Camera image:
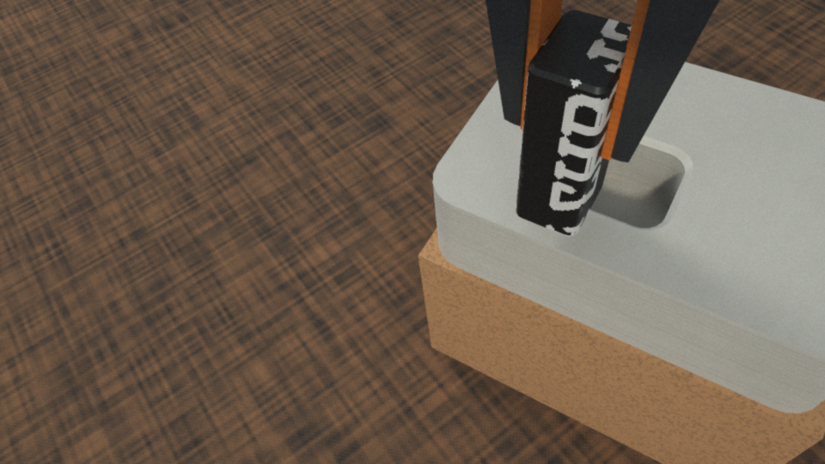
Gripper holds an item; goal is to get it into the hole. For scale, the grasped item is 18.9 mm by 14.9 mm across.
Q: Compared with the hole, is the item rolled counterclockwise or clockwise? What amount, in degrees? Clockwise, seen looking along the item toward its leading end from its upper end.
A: 0 deg
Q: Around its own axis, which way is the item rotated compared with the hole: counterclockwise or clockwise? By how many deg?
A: 0 deg
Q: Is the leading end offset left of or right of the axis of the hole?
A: left
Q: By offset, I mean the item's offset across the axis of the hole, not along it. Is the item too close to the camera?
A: Yes.
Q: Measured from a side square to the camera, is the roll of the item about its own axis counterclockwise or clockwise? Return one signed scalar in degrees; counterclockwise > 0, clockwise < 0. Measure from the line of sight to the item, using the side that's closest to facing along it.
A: -15
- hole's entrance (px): (633, 177)
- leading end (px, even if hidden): (559, 198)
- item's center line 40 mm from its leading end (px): (583, 63)
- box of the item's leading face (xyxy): [516, 163, 601, 237]
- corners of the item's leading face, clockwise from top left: (548, 163), (601, 182), (571, 237), (516, 215)
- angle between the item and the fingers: 1 deg
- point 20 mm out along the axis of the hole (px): (651, 119)
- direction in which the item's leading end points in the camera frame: [0.08, 0.56, 0.83]
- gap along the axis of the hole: 7.3 mm
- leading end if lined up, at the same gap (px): (639, 157)
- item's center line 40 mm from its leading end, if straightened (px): (582, 62)
